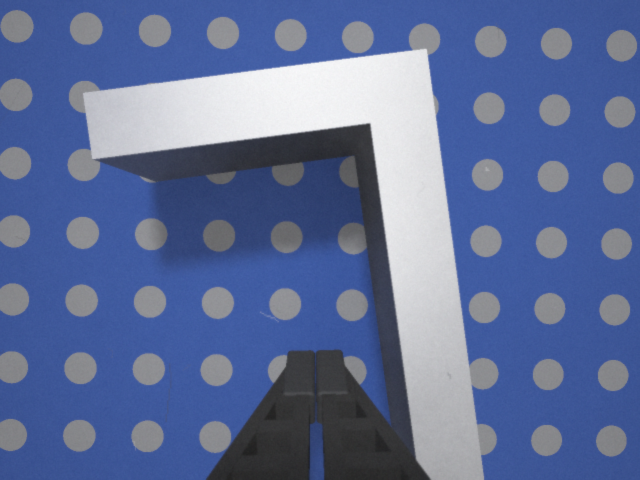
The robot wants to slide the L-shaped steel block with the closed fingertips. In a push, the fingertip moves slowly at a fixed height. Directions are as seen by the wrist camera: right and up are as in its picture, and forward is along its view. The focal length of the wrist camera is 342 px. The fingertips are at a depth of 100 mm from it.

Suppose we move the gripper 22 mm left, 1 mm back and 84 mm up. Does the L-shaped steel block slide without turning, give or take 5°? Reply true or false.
false

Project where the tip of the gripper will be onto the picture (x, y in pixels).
(239, 74)

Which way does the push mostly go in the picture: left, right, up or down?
up

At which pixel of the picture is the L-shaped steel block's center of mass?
(343, 216)

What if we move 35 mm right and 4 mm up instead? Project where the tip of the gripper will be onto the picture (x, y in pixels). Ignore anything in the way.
(435, 349)

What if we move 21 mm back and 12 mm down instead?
(314, 447)

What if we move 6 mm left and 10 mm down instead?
(294, 395)
